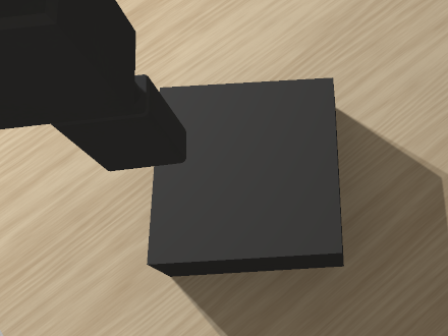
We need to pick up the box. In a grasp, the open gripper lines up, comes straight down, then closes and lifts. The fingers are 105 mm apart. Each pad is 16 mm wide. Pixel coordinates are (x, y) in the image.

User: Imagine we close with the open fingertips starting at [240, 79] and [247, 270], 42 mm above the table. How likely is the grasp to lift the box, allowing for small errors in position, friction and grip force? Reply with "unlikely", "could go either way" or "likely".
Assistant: could go either way
